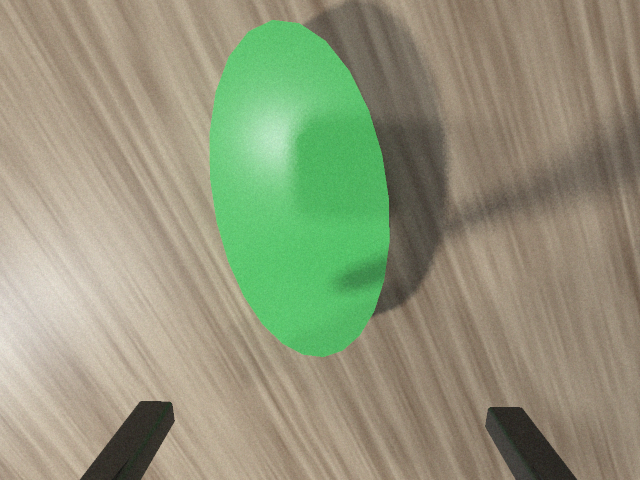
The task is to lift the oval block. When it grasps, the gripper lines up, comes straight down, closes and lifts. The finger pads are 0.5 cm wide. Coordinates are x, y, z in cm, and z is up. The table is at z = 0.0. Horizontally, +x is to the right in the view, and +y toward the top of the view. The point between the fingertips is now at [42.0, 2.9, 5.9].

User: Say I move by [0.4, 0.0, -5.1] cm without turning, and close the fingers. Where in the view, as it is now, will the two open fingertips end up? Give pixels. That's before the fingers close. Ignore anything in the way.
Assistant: [236, 324] and [441, 326]

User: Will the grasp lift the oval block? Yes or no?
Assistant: No

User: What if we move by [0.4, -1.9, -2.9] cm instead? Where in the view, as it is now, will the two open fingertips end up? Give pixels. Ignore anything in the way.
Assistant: [223, 393] and [454, 397]

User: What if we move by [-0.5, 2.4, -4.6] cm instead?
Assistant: [208, 278] and [428, 279]

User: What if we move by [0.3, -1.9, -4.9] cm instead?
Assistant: [235, 364] and [436, 367]

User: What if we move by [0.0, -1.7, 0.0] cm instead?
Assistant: [180, 457] and [478, 463]

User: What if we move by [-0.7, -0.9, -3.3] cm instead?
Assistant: [197, 366] and [425, 369]

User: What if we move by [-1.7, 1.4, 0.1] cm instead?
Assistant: [106, 373] and [430, 378]

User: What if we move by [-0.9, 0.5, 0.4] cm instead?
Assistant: [134, 407] and [462, 412]
